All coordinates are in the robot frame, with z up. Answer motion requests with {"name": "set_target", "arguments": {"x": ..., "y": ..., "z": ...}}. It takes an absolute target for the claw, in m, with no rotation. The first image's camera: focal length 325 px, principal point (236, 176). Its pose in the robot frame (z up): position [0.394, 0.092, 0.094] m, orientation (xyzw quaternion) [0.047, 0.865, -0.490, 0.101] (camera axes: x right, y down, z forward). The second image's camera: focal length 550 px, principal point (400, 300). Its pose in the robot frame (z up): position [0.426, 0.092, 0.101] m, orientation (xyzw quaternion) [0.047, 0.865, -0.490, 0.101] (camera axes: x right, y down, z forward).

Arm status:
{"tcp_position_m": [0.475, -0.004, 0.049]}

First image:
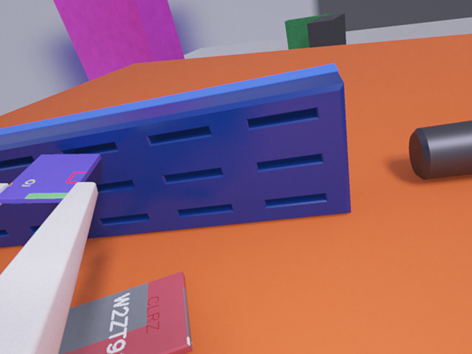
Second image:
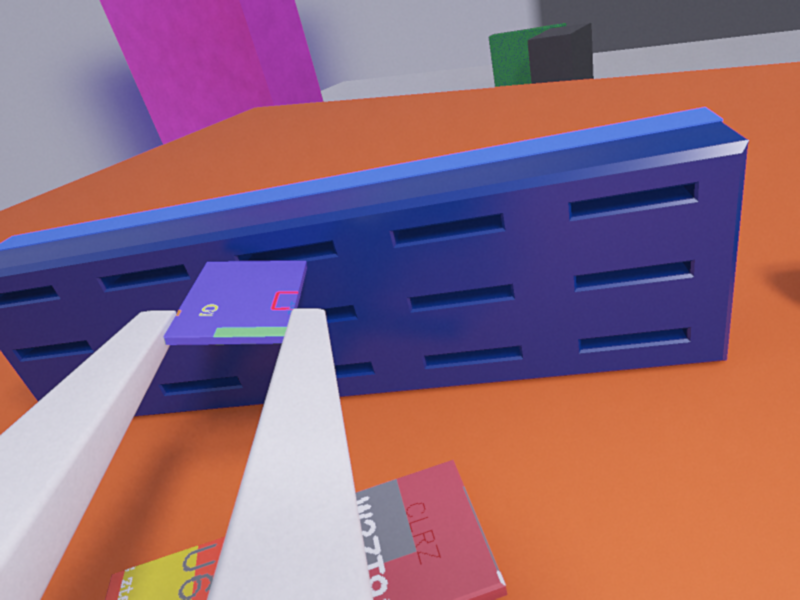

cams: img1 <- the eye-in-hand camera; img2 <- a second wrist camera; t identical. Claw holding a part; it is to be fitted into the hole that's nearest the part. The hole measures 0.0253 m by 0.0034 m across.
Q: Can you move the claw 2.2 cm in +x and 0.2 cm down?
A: {"name": "set_target", "arguments": {"x": 0.497, "y": -0.004, "z": 0.047}}
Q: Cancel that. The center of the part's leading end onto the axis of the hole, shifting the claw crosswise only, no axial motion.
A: {"name": "set_target", "arguments": {"x": 0.469, "y": -0.003, "z": 0.049}}
